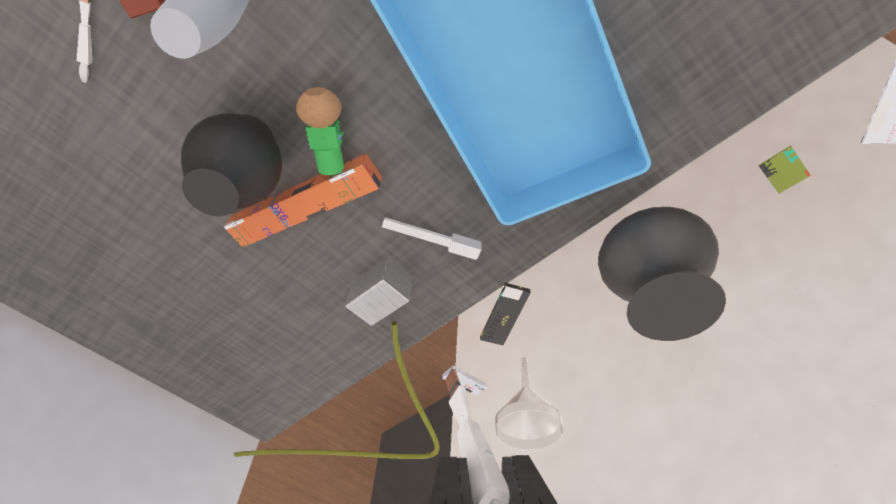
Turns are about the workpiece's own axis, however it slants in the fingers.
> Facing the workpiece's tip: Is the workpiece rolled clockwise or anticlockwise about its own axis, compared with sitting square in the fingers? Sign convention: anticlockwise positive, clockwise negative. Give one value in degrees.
+30
